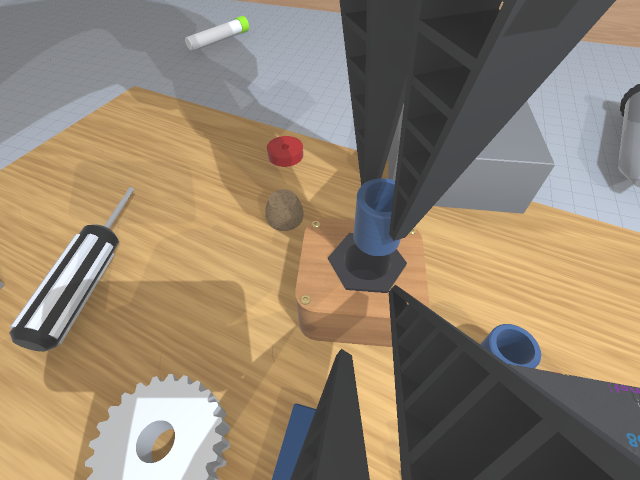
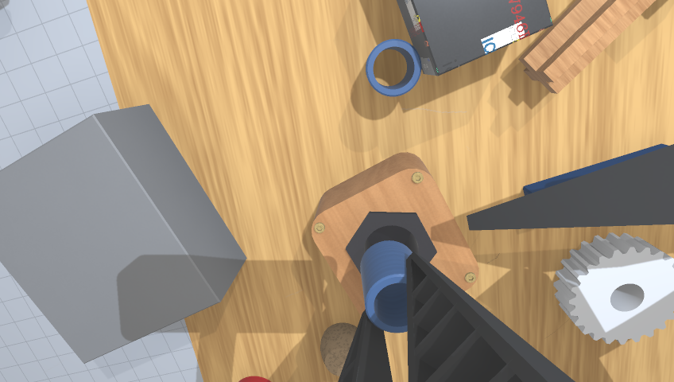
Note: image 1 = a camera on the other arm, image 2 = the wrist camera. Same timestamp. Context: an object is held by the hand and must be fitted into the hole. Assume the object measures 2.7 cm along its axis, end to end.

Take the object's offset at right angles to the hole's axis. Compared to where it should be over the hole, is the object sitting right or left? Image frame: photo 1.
right

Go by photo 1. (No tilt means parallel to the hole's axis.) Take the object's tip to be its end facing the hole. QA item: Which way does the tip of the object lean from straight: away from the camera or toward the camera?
The tip leans 4° away from the camera.

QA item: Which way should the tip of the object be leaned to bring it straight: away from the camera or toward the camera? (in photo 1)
The tip should be leaned 4° toward the camera.

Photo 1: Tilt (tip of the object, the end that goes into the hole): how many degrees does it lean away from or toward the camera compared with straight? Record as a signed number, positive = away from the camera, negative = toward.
4°

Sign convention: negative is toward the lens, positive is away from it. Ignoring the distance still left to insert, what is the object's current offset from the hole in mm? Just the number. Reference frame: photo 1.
1.6
